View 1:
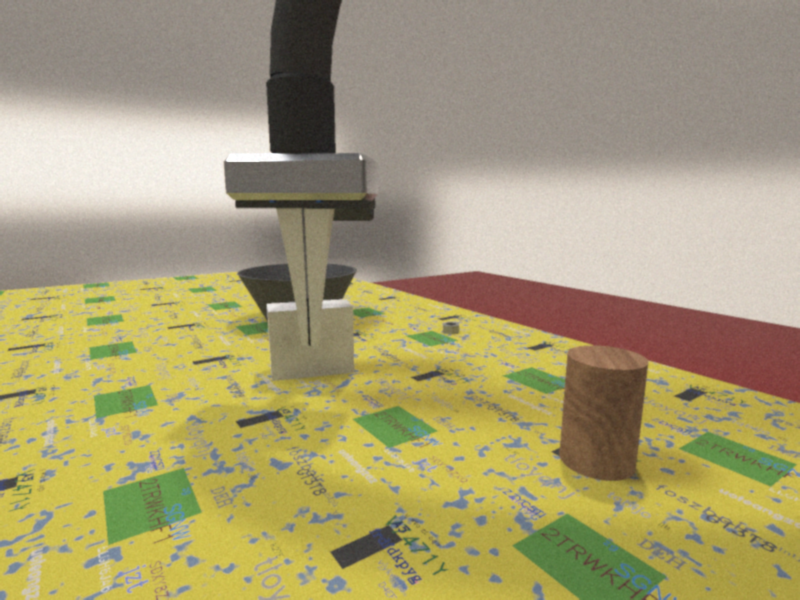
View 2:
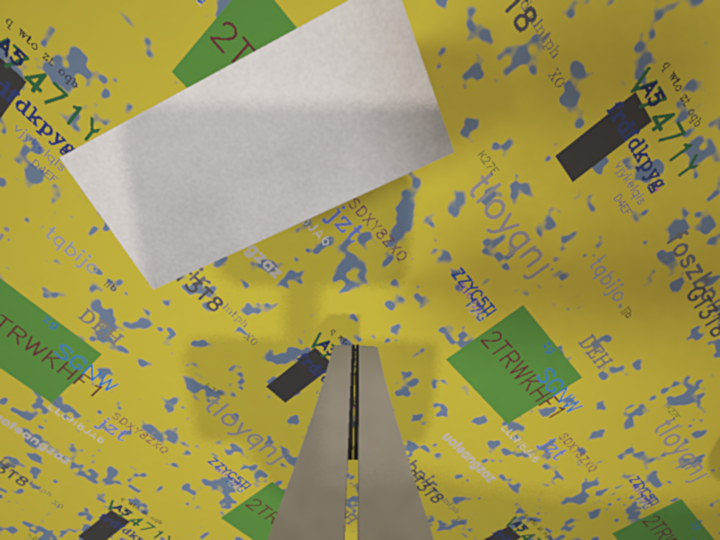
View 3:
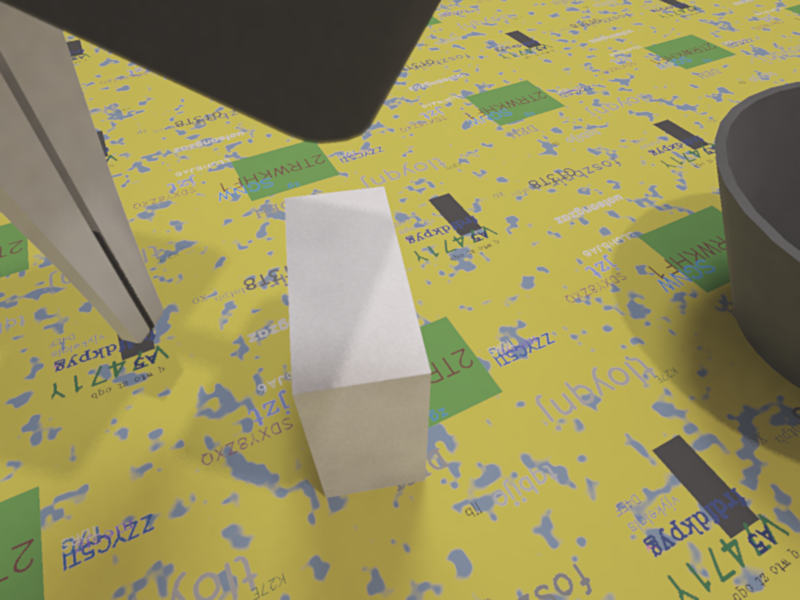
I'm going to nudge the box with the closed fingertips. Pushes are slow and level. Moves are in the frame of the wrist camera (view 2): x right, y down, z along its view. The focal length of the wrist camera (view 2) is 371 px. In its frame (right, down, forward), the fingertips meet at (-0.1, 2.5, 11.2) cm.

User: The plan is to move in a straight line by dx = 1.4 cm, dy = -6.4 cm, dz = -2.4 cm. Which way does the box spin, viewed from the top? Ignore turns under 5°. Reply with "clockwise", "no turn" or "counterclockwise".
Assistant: counterclockwise

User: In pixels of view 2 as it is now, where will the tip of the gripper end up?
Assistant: (414, 102)

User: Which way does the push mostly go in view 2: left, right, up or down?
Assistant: up

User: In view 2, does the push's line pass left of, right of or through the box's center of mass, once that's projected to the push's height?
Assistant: Right of it
